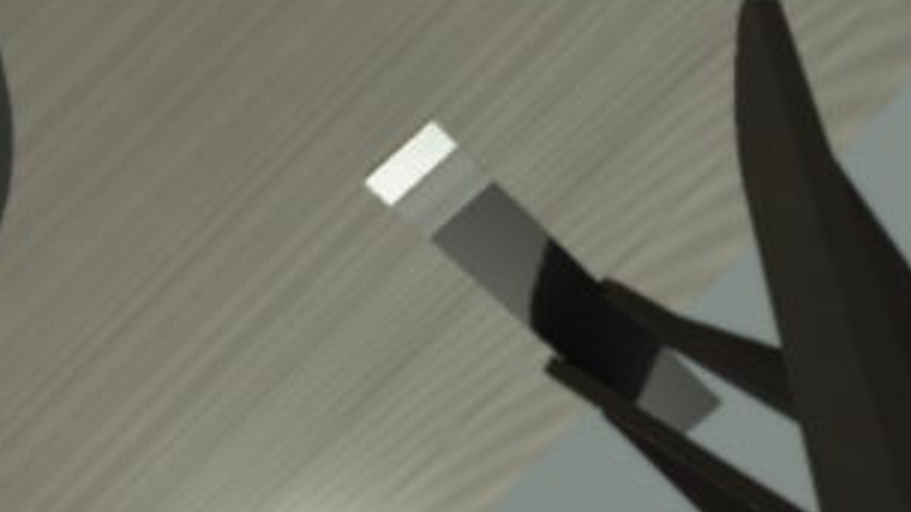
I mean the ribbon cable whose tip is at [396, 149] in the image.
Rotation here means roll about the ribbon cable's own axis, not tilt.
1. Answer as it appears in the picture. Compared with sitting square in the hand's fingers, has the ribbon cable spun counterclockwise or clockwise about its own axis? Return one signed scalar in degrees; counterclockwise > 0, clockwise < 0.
-18.2

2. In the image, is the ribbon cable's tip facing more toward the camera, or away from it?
Toward

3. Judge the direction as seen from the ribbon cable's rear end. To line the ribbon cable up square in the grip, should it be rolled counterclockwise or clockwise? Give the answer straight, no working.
Clockwise
